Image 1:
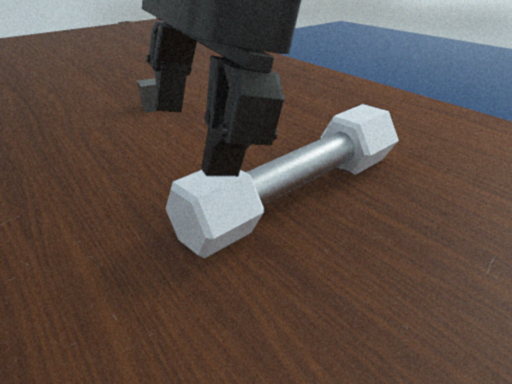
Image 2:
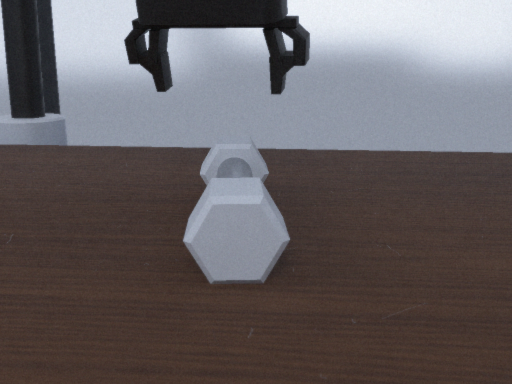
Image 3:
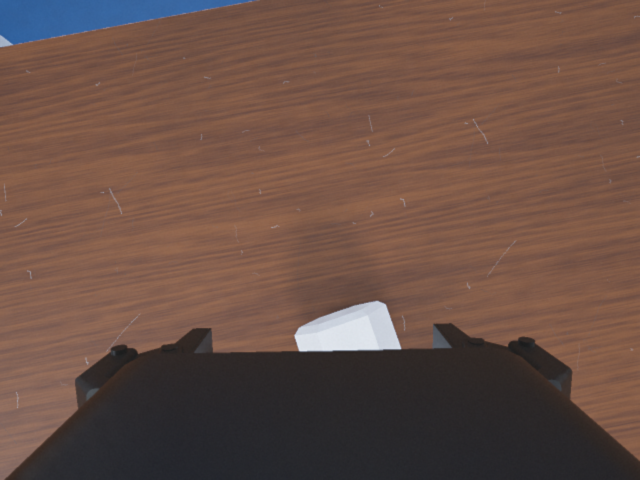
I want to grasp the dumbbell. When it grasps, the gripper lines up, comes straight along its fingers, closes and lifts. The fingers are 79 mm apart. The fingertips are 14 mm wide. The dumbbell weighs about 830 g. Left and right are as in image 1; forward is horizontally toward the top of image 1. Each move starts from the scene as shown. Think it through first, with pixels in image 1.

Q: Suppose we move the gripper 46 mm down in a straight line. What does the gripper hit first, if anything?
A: Path of the gripper's tip: [189, 136] to [199, 214]
Height above the table: 75 mm to 29 mm
Nothing is in the way.
Answer: Nothing

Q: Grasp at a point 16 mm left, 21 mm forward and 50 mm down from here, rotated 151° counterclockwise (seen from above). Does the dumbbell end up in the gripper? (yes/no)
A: Open fingertips: [158, 242] and [190, 170]
Their height above the table: 25 mm
Way in: clear.
The fingers overlap it by 15 mm from their tips.
They meet a corner or a slope.
That's too steep for friction to hold.
Answer: no
